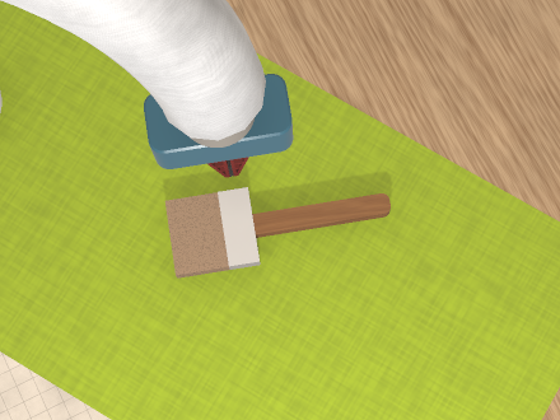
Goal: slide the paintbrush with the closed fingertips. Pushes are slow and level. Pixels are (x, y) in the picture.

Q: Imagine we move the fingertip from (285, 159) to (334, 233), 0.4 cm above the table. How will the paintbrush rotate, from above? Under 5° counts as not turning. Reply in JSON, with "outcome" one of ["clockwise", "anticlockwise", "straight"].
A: {"outcome": "clockwise"}
